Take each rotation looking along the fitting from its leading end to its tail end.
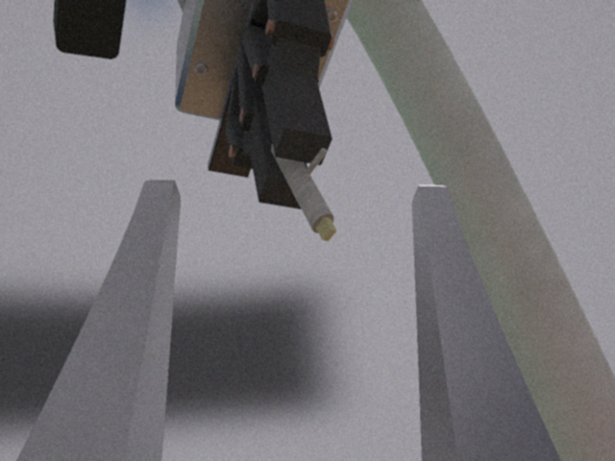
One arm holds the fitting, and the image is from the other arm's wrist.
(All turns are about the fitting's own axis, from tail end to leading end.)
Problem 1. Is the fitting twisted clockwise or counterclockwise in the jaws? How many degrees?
clockwise, 16°
